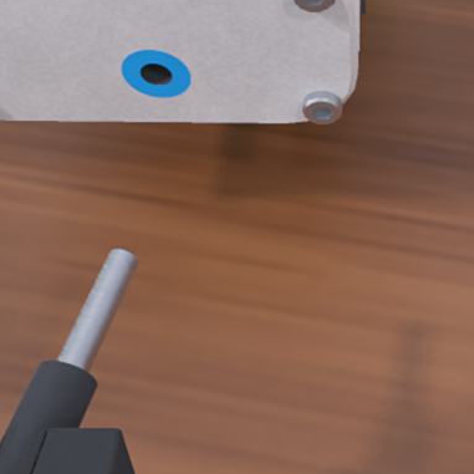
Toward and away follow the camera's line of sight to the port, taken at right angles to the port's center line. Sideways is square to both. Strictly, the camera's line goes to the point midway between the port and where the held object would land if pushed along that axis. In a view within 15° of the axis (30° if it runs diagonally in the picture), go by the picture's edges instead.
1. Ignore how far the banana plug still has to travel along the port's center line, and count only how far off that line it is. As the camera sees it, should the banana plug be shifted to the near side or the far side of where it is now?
the near side
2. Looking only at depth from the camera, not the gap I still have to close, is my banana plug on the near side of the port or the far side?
It's on the far side.
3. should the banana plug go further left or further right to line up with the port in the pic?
further left
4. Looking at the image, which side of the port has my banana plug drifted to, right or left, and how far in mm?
Right, 1.3 mm
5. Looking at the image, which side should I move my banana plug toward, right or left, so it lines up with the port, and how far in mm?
Left, 1.3 mm
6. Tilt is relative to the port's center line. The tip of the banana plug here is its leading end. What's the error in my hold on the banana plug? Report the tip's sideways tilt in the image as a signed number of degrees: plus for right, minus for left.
11°
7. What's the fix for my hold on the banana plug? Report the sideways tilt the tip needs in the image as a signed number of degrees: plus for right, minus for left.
-11°
